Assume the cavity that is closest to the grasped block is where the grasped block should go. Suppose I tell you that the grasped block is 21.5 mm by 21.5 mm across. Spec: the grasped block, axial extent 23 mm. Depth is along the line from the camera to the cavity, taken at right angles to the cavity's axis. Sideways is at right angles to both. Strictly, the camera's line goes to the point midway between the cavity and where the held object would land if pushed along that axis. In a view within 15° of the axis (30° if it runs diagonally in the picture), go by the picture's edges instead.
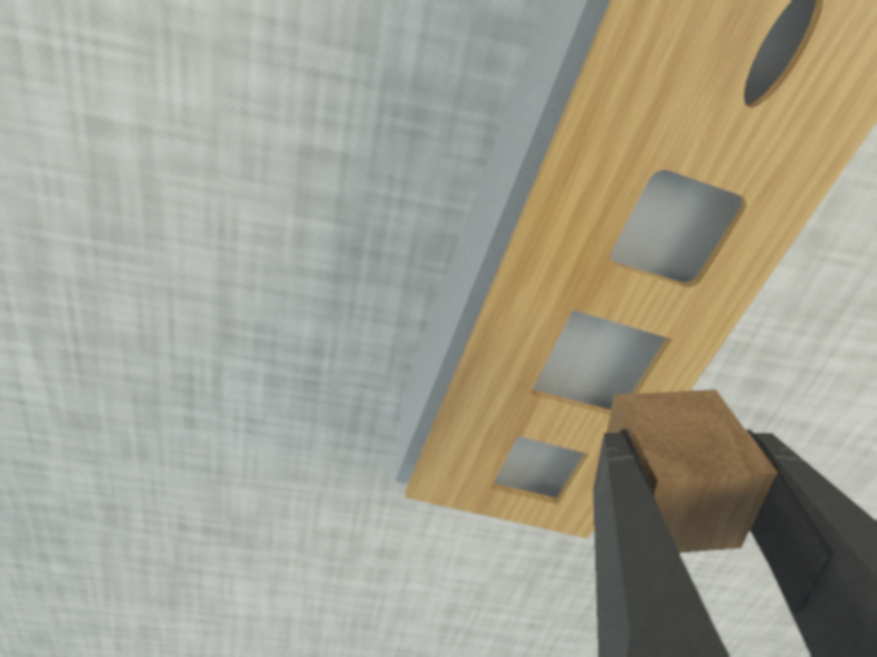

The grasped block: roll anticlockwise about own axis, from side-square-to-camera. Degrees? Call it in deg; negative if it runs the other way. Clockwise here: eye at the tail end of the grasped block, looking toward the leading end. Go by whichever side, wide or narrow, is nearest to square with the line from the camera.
-31
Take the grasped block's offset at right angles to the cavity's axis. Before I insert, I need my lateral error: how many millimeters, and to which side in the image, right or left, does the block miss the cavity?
6 mm, right
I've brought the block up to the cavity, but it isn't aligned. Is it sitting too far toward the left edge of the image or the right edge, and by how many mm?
The right edge, 6 mm
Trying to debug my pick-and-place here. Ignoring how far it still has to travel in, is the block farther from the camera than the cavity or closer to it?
Closer
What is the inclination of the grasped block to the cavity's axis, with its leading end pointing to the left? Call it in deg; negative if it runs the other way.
+3
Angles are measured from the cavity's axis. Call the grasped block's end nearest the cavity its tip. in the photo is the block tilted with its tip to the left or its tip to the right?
left
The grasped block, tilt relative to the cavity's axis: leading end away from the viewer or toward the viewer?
toward
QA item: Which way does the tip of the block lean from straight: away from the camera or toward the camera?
The tip leans 5° toward the camera.
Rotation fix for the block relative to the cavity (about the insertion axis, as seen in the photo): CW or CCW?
CW
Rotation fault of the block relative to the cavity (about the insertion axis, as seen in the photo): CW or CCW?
CCW
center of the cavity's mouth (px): (598, 367)
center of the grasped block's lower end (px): (654, 430)
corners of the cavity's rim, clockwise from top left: (573, 309), (672, 338), (621, 418), (529, 394)
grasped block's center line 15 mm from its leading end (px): (684, 484)
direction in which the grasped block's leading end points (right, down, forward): [-0.09, -0.57, 0.82]
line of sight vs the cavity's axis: 38°
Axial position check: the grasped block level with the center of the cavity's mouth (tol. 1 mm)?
no
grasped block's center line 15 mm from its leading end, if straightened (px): (678, 482)
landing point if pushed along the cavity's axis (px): (612, 339)
